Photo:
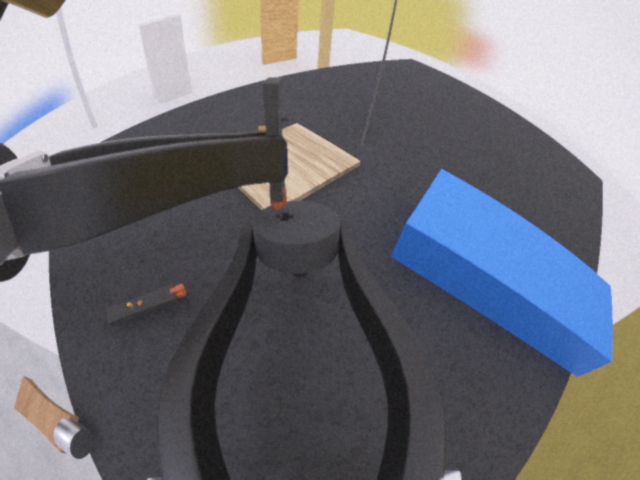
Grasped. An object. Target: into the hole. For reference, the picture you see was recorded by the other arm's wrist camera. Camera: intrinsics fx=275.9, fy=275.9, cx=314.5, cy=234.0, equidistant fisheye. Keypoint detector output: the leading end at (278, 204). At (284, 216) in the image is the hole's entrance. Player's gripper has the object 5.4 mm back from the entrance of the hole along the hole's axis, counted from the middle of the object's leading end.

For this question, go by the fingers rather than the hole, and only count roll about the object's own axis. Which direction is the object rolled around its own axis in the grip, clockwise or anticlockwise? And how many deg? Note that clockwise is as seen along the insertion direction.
Hard to tell from this view: somewhere between 42° clockwise and 12° clockwise. I'd look again from closer, or from another side.
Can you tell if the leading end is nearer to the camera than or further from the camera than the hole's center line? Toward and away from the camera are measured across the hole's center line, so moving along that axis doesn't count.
Further
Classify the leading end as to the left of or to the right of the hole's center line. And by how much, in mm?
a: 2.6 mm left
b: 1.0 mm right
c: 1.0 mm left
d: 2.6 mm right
a
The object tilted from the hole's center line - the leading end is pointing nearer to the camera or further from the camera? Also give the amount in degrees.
Further, 12°
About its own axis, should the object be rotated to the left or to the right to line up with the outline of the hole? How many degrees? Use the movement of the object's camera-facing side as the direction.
Can't tell exactly from this view: somewhere between 22° left and 8° right. A closer look or another angle would help.
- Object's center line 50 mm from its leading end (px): (273, 102)
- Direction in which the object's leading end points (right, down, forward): [-0.03, 0.72, 0.69]
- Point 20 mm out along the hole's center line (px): (282, 177)
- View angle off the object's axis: 52°
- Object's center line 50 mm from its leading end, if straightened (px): (274, 98)
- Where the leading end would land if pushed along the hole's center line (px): (279, 214)
